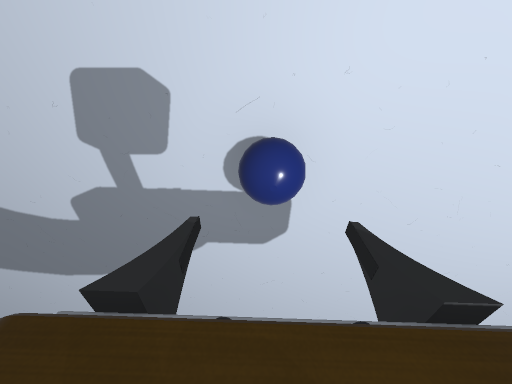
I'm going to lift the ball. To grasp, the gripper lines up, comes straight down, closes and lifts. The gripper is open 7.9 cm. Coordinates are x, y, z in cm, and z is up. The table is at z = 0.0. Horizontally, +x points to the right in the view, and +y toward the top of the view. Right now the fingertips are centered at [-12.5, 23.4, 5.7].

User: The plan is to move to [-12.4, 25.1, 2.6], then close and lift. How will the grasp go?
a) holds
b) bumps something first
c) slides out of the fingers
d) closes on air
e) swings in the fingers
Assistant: a

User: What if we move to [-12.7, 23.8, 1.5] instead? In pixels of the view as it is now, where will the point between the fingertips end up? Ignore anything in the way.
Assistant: [267, 180]

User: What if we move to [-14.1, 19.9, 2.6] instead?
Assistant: [248, 231]

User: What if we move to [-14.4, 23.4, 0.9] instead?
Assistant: [244, 181]
